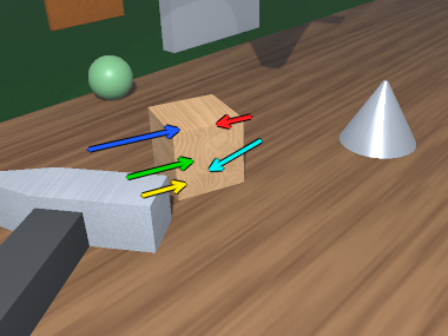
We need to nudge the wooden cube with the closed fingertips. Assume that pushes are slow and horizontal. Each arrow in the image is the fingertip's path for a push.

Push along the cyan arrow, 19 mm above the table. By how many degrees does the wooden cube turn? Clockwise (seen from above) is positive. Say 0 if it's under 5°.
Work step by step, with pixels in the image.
The push goes from [260, 140] to [211, 169].
In the image, it goes mostly left.
The center of mass is at [196, 144]. Projected to the push's height, it's at [196, 150].
The push's line passes below the center of mass.
Pushing left, below the center of mass, turns it clockwise.
Answer: 51
